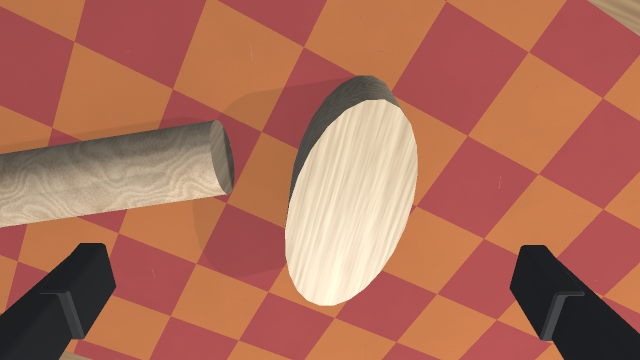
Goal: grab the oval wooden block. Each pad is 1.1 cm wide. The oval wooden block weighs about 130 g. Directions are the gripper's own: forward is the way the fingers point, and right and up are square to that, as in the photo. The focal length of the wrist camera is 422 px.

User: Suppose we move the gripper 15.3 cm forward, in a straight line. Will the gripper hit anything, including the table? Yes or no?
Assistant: Yes
